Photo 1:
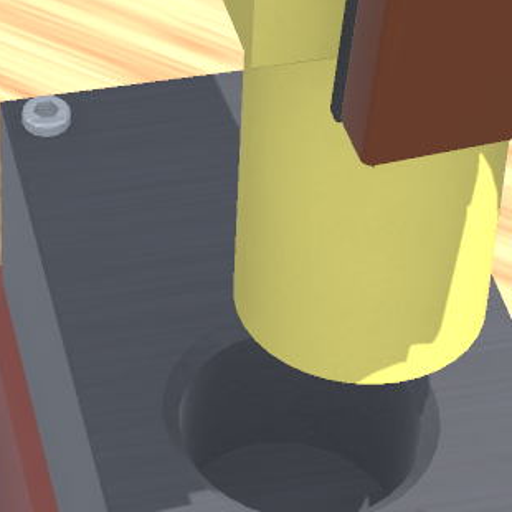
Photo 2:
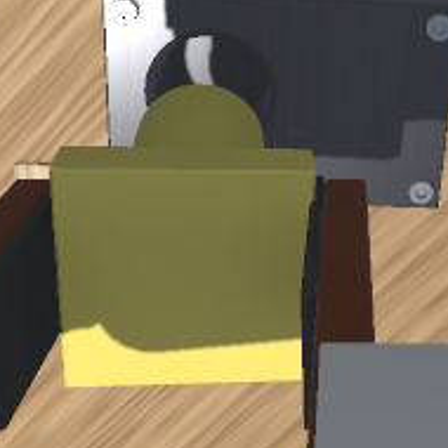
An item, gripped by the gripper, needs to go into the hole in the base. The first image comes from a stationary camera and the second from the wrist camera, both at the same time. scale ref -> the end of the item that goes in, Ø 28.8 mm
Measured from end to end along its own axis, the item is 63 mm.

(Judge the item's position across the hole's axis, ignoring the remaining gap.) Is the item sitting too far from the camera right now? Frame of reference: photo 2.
Yes
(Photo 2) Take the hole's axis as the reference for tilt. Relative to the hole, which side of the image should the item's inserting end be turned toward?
Right
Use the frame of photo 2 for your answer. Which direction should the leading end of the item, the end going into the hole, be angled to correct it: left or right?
right
